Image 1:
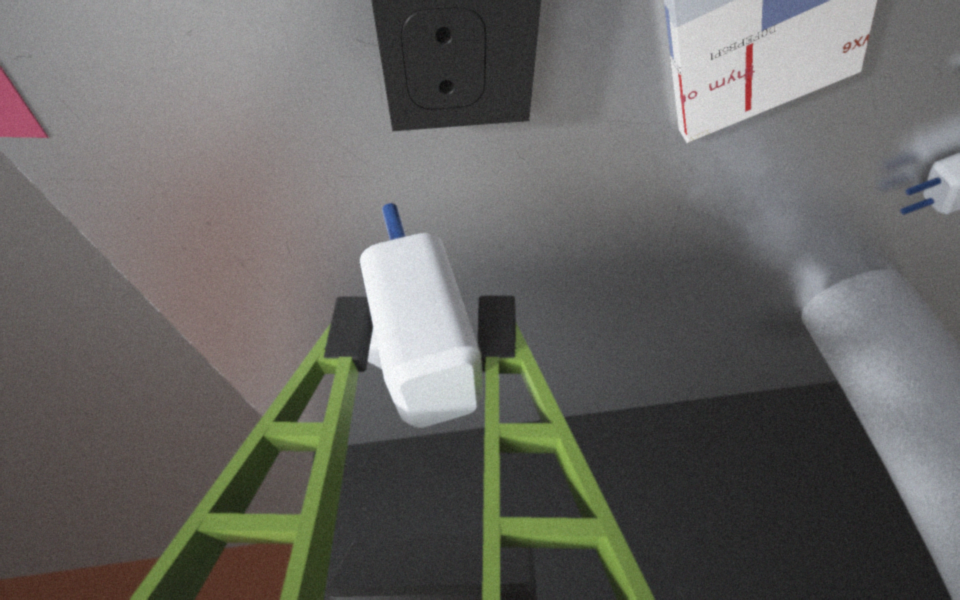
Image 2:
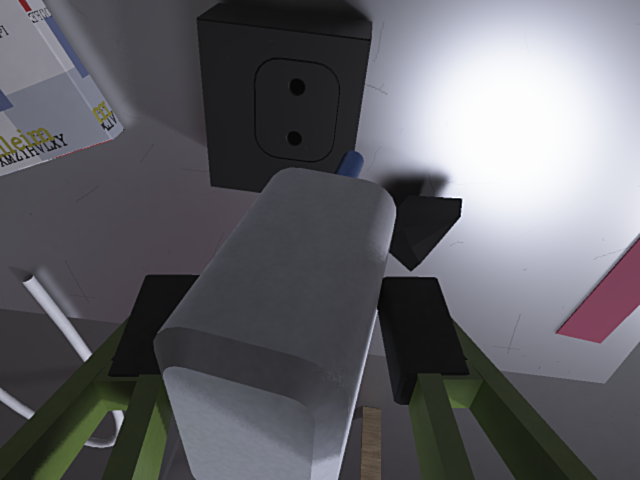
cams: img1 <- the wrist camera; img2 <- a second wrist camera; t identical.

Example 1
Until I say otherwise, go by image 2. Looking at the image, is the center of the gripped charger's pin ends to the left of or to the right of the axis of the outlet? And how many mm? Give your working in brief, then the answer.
Tip at [349, 200], outlet at [295, 113]
Gap along the axis ≈ 69.4 mm
Pushed straight in, it lands at [360, 86]
Its miss has a component of 56.6 px to the right
Scale that way ≈ 2.92 px/mm
Offset = 56.6 / 2.92 = 19.4 mm
So: 19.4 mm right
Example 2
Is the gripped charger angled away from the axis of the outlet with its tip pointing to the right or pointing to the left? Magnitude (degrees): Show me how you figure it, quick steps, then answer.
Tip at [349, 200]
50 mm back along its center line: [261, 409]
If it were straight, that would be at [326, 425]
The difference has a component of 66.0 px to the left
At about 8.13 px/mm, that's 66.0 / 8.13 = 8.1 mm
Its tail end leans asin(8.1 / 50) = 9° that way, so its tip points to the right
So: 9 degrees right
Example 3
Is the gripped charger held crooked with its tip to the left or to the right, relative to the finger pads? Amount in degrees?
18 degrees right
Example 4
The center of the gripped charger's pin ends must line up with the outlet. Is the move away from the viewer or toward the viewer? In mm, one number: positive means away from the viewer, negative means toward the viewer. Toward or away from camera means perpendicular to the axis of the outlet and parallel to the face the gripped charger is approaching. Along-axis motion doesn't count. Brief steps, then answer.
Image 2: tip at [349, 200], outlet at [295, 113]
Image 1: tip at [395, 231], outlet at [445, 62]
Let g be the gap along the axis, d the offset away from image 2's camera, and s the offset to the right in image 2
s ≈ 19.4 mm
In image 2 it looks 11.9 mm out along the axis: 0.41 g + 0.9 d - 0.14 s = 11.9
In image 1 it looks 41.9 mm out along the axis: 0.48 g - 0.85 d - 0.22 s = 41.9
Solving: g = 69.2 mm, d = -15.3 mm
So: 15.3
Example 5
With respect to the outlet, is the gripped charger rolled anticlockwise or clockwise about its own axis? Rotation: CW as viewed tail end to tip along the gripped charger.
anticlockwise
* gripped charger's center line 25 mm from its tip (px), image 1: [413, 296]
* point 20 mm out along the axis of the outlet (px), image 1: [450, 93]
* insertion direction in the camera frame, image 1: [-0.12, -0.80, 0.58]
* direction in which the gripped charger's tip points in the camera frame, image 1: [-0.28, -0.78, 0.56]
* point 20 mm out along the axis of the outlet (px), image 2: [285, 138]
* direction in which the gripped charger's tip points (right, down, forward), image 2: [0.27, -0.59, 0.76]
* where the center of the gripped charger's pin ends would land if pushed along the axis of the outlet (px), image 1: [390, 98]
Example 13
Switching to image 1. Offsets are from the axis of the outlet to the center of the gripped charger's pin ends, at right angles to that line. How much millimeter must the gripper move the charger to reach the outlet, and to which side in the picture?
21.4 mm to the right
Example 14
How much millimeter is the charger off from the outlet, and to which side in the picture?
21.4 mm to the left
